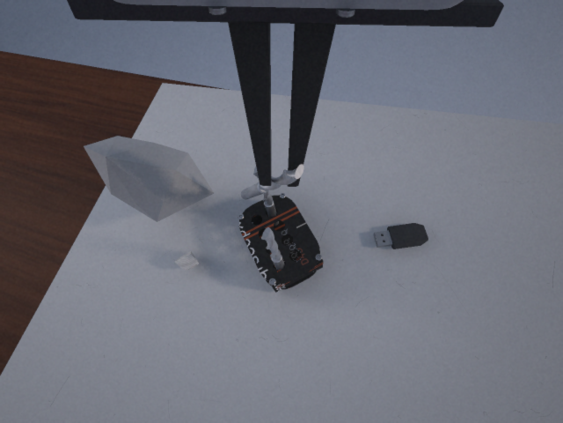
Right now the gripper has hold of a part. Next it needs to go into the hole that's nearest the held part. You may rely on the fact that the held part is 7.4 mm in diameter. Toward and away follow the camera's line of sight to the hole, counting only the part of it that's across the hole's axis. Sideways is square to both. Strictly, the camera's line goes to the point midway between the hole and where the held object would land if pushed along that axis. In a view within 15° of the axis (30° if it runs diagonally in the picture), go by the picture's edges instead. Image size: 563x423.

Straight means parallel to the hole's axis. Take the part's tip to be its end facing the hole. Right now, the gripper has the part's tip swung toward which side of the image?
Left
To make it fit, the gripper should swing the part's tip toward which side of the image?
Right
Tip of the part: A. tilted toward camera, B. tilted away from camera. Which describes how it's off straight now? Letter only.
B
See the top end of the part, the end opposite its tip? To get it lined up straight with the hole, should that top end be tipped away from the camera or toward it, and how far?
Away from the camera, 31 degrees.
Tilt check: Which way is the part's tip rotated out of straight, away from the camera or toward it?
The tip is rotated 31° away from the camera.
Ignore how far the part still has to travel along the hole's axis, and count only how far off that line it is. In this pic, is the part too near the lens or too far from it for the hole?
Too far
